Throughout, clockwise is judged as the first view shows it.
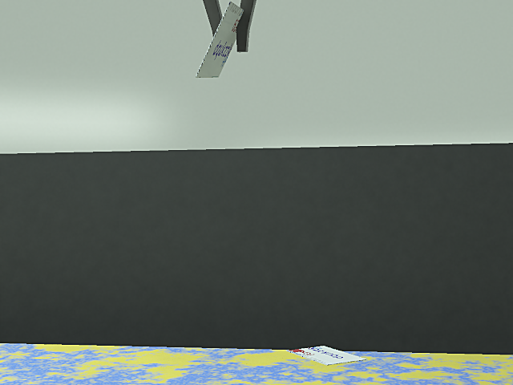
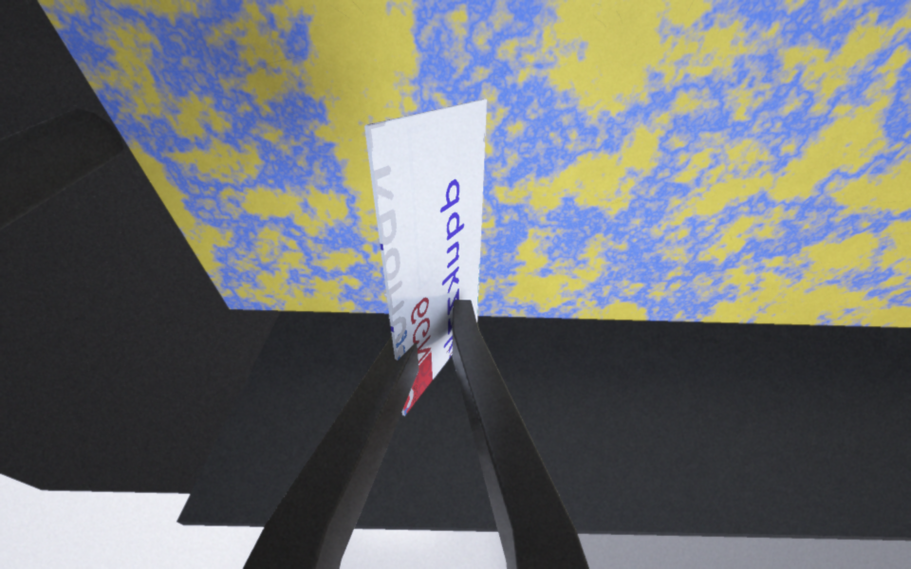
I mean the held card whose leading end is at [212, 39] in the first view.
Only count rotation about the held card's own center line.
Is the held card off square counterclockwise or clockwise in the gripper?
Clockwise

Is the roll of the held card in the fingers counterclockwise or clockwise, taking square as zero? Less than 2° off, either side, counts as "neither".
Clockwise
